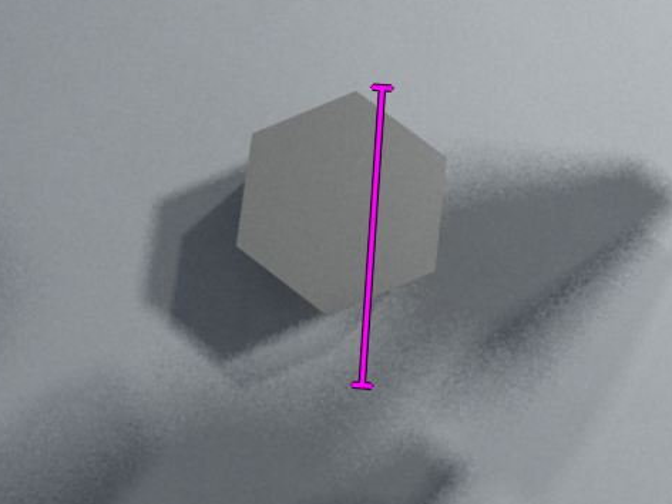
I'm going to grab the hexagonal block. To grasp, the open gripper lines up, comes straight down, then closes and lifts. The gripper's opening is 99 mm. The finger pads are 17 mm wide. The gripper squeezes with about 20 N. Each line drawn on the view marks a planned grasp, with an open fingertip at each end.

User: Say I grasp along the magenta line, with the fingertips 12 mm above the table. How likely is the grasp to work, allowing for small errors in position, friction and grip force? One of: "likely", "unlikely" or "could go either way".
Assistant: likely
